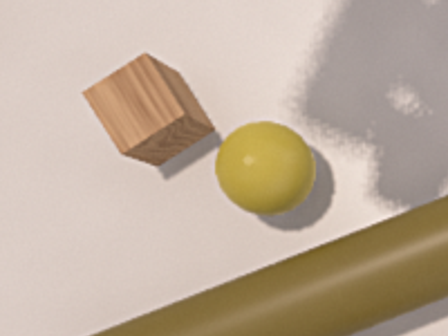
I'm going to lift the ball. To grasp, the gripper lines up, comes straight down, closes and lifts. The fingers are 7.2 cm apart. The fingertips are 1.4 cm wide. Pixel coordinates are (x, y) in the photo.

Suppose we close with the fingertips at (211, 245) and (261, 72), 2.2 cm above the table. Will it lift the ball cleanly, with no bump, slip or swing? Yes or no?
Yes
